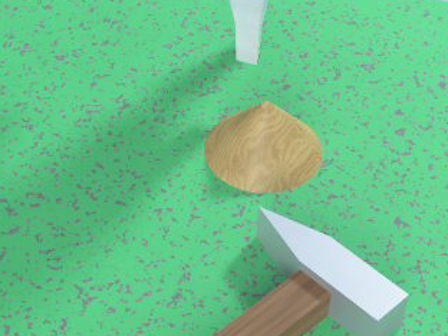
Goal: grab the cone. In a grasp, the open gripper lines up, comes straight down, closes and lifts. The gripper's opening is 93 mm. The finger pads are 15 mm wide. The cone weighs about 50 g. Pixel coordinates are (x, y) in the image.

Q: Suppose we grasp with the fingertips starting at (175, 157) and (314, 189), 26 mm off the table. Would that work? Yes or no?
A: No
